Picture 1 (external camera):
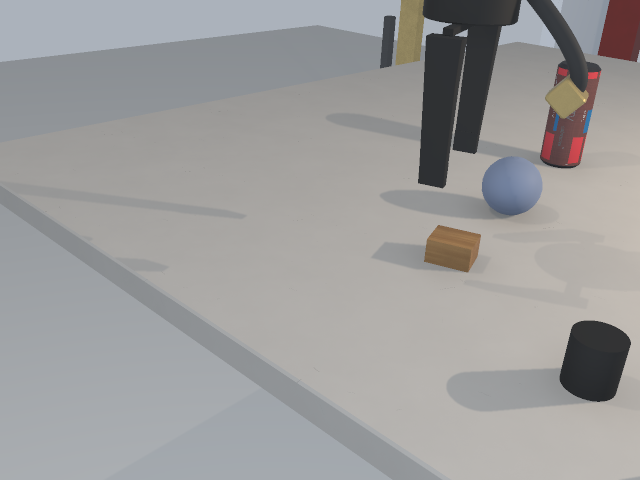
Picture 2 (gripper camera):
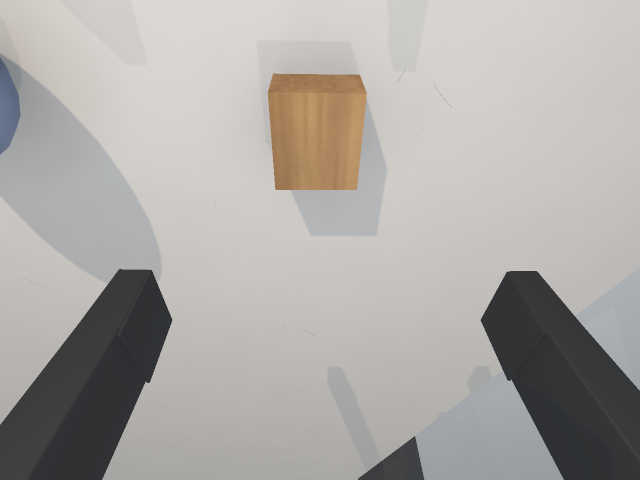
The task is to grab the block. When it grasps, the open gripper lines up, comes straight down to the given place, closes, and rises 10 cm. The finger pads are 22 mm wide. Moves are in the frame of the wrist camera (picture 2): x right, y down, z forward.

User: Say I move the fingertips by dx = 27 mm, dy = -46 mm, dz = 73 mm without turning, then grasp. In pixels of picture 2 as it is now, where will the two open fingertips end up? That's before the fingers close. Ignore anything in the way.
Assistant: (283, 179) and (473, 181)

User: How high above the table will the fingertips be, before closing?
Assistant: 9 mm

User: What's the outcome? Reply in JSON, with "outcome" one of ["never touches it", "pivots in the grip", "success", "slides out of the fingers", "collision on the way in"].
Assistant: {"outcome": "collision on the way in"}

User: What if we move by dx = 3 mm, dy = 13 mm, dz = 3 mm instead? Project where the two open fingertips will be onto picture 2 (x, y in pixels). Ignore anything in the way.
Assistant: (179, 340) and (497, 339)

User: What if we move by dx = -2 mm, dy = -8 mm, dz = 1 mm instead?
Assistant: (159, 267) and (485, 269)

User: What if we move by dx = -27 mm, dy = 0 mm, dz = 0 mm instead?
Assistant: (67, 296) and (399, 297)

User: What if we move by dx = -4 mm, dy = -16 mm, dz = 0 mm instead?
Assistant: (149, 240) and (479, 242)
